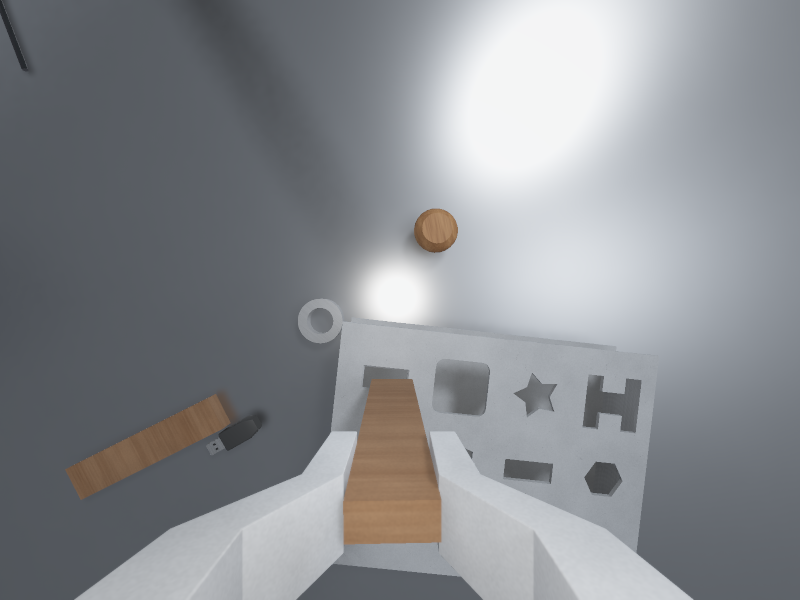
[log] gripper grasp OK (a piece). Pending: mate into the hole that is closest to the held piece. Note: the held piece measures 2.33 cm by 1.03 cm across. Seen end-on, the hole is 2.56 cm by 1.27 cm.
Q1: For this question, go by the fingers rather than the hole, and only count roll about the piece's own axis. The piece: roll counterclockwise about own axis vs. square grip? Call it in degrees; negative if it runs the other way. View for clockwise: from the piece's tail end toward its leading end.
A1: 0
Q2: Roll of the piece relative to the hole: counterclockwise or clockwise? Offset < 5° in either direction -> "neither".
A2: Counterclockwise
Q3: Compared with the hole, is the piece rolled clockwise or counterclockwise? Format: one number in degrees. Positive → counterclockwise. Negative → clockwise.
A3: 6
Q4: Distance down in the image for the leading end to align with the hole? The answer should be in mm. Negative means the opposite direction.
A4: -3.2
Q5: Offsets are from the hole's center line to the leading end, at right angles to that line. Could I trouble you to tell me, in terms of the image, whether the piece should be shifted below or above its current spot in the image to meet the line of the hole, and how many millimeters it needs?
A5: Above, 3.2 mm
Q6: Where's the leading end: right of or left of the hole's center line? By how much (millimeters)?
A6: Right, 4.3 mm
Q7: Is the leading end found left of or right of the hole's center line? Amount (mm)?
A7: Right, 4.3 mm
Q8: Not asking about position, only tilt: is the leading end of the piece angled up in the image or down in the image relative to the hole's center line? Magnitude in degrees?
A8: Up, 1°
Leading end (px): (392, 388)
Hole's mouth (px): (384, 379)
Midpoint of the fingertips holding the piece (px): (393, 461)
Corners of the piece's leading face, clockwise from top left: (371, 379), (412, 378), (412, 396), (371, 397)
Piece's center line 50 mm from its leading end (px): (392, 423)
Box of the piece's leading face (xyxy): [371, 378, 412, 397]
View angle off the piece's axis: 17°
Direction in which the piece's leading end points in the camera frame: [-0.03, -0.02, 1.00]
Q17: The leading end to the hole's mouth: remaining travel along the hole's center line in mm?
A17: Can't tell exactly when looking along the axis: about 0 to 12 mm. A look from the side would settle it.
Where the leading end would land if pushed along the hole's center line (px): (392, 385)
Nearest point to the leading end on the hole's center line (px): (384, 382)
